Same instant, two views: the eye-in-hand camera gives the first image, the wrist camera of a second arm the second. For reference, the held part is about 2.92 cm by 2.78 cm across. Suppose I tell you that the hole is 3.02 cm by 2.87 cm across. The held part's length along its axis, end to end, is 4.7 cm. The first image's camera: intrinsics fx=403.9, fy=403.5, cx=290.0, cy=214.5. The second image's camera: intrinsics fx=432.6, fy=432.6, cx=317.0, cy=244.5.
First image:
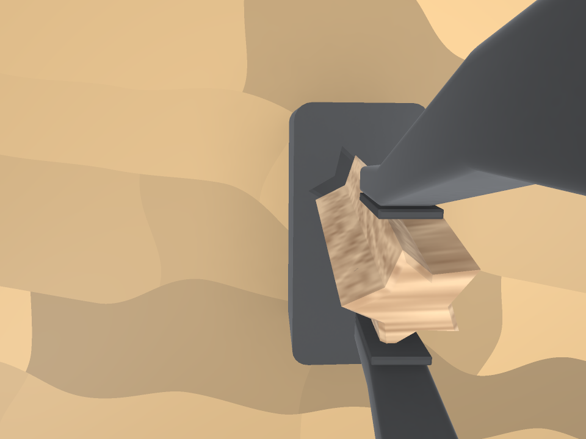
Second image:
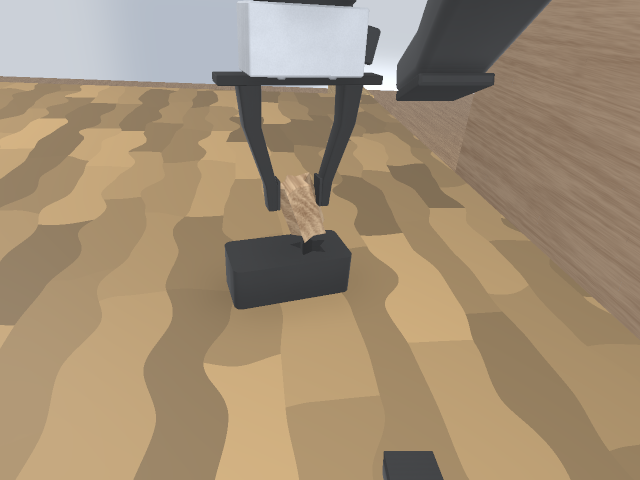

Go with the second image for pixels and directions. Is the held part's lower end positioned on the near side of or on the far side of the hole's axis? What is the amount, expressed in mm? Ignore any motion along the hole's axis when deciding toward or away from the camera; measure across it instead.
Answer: 0 mm
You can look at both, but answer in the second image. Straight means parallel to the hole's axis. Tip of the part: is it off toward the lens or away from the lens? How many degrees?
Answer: Away from the lens, 9°
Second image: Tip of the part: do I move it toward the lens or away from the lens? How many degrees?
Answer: Toward the lens, 9°
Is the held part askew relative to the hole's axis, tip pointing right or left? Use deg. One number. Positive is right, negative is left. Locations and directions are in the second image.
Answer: 19
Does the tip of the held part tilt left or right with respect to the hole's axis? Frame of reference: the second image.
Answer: Right
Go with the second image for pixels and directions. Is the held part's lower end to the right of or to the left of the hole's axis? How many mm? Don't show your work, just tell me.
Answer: 0 mm
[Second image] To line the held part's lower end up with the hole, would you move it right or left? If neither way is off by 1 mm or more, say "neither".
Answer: neither
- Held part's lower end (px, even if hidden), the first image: (364, 197)
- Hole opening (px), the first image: (354, 190)
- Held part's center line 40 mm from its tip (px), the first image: (404, 286)
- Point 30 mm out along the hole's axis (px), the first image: (378, 207)
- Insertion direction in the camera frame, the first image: [-0.05, -0.21, 0.98]
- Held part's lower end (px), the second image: (310, 231)
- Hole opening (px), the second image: (309, 245)
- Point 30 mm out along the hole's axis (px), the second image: (311, 212)
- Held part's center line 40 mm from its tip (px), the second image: (295, 189)
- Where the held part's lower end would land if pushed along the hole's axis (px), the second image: (309, 245)
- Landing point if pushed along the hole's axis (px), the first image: (355, 190)
